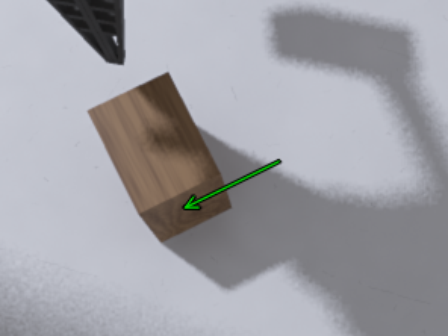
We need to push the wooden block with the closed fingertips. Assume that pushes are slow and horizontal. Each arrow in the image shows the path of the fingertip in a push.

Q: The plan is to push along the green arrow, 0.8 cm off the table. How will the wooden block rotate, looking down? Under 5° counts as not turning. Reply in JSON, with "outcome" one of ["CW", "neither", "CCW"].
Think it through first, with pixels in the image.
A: The push goes from [279, 161] to [185, 207].
In the image, it goes mostly left.
The center of mass is at [164, 162]. Projected to the push's height, it's at [171, 175].
The push's line passes below the center of mass.
Pushing left, below the center of mass, turns it clockwise.
Answer: {"outcome": "CW"}
